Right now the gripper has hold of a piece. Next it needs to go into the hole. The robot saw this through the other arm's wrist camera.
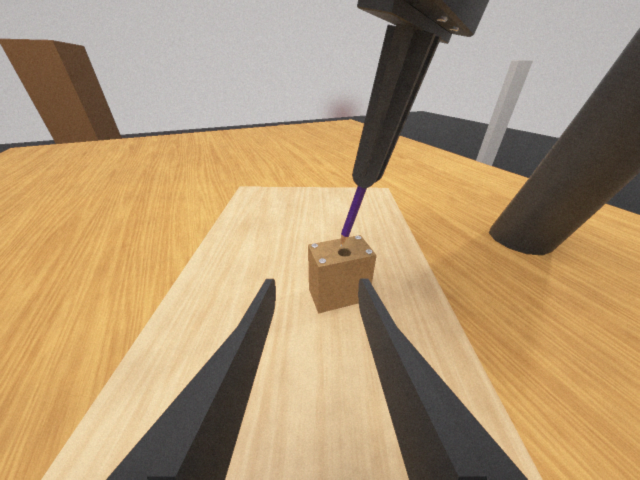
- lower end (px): (340, 246)
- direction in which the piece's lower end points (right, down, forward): [-0.23, 0.81, 0.54]
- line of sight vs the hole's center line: 52 degrees
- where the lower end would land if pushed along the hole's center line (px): (340, 253)
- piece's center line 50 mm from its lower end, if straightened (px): (343, 198)
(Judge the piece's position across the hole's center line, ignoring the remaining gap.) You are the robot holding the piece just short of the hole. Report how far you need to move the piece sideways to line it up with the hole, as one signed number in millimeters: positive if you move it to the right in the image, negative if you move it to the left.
+4.0 mm
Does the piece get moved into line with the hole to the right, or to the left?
right
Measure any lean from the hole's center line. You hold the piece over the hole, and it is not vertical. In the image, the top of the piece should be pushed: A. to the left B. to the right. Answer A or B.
A
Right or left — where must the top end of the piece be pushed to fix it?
It must be pushed to the left.
